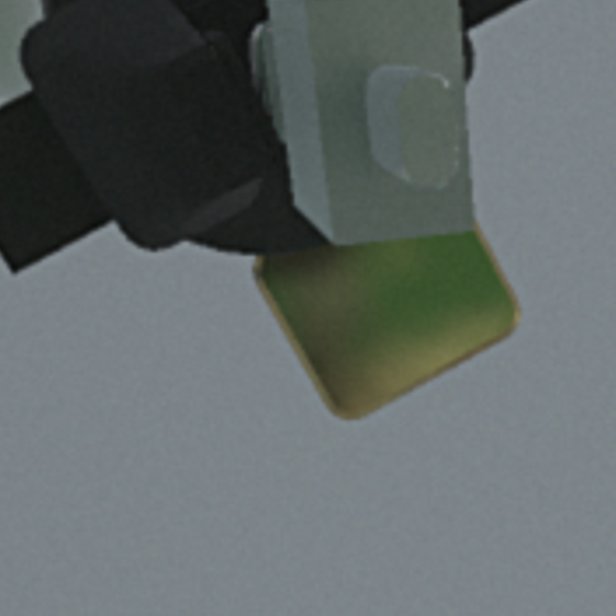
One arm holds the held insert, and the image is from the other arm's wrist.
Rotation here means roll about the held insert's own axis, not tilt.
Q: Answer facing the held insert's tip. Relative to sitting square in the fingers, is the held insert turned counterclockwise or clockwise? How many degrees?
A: Clockwise, 22 degrees
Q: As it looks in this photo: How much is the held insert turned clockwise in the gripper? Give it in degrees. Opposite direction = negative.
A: 22
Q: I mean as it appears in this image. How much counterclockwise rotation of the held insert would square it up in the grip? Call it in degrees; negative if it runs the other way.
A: 22
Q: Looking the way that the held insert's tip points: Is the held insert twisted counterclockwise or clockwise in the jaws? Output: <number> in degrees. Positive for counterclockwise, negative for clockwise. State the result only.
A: 22
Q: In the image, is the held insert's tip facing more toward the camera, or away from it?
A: Toward
